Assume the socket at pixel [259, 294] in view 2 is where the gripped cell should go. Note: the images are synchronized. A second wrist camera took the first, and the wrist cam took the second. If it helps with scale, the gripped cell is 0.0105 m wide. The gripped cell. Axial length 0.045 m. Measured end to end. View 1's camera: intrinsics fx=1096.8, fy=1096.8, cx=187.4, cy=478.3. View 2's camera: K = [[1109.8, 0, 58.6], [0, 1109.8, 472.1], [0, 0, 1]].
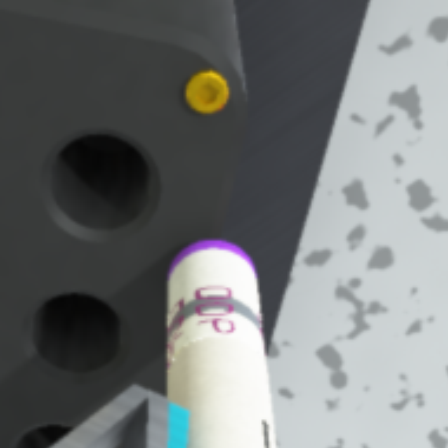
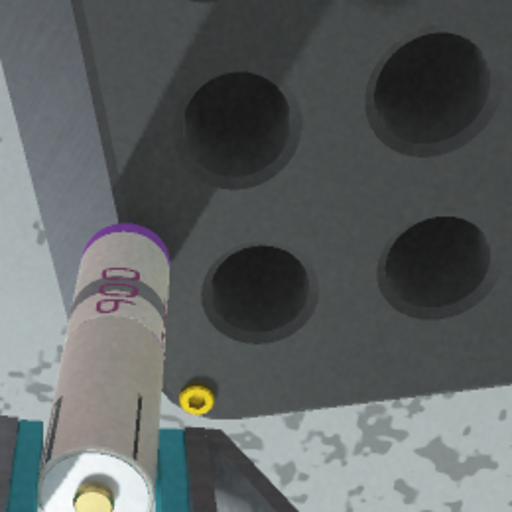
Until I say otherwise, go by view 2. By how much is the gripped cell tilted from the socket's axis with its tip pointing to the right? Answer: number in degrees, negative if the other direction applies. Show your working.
Tip at (125, 262)
30 mm back along its center line: (106, 406)
If it were straight, that would be at (106, 406)
The difference has a component of 0.0 px to the left
At about 10.25 px/mm, that's 0.0 / 10.25 = 0.0 mm
Its back end leans asin(0.0 / 30) = 0° that way
=> 0
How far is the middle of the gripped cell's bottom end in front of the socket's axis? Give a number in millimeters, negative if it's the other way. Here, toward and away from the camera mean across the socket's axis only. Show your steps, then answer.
View 2: tip at (125, 262), socket at (259, 294)
View 1: tip at (211, 278), socket at (100, 187)
Let g be the gap along the axis, d the offset away from view 2's camera, and s the offset to the right in view 2
s ≈ -16.1 mm
In view 2 it looks -5.2 mm out along the axis: 0.48 g + 0.87 d + 0.1 s = -5.2
In view 1 it looks 8.6 mm out along the axis: 0.42 g - 0.89 d - 0.2 s = 8.6
Solving: g = 1.9 mm, d = -5.2 mm
=> 5.2
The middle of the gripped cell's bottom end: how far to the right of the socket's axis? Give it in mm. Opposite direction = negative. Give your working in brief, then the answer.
Tip at (125, 262), socket at (259, 294)
Gap along the axis ≈ 2.1 mm
Pushed straight in, it lands at (126, 254)
Its miss has a component of 134.1 px to the left
Scale that way ≈ 8.35 px/mm
Offset = 134.1 / 8.35 = 16.1 mm
=> -16.1
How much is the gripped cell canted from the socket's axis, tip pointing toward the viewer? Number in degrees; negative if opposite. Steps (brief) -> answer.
Tip at (125, 262)
30 mm back along its center line: (106, 406)
If it were straight, that would be at (106, 406)
The difference has a component of 0.0 px away from the viewer
At about 8.48 px/mm, that's 0.0 / 8.48 = 0.0 mm
Its back end leans asin(0.0 / 30) = 0° that way
=> 0
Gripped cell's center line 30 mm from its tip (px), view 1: (219, 425)
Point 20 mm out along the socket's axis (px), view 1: (90, 271)
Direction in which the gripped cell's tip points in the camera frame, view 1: [-0.01, -0.63, 0.78]
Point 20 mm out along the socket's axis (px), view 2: (265, 385)
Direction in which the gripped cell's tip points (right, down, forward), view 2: [0.11, -0.61, 0.78]
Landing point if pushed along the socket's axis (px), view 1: (211, 269)
